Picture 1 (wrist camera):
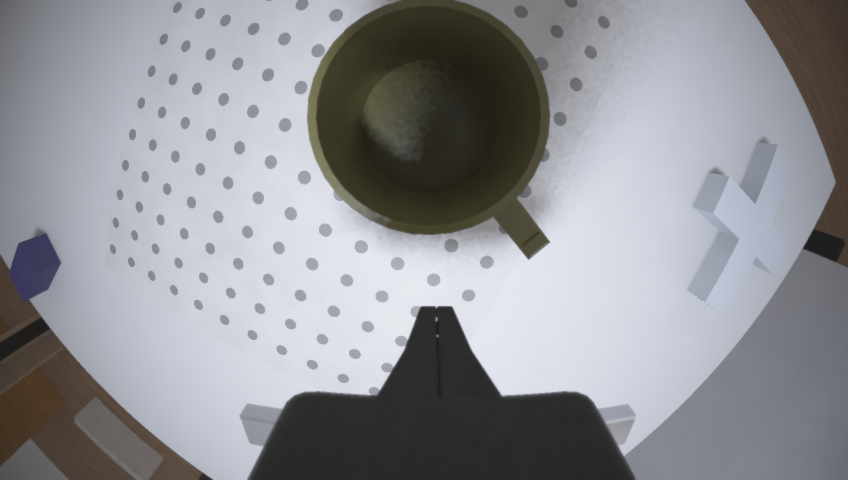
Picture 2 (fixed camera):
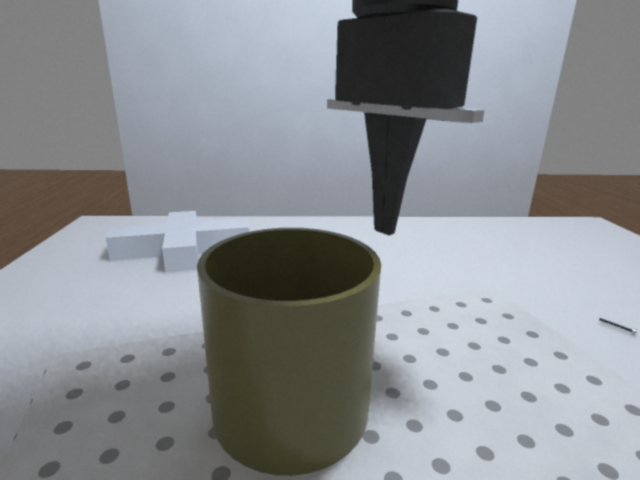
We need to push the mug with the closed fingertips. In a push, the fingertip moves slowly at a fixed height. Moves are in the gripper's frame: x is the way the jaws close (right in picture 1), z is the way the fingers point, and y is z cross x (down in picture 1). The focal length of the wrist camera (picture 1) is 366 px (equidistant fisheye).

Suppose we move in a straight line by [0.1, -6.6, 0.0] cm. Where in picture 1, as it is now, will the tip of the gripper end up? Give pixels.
[440, 143]

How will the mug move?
It slides along with almost no turn.
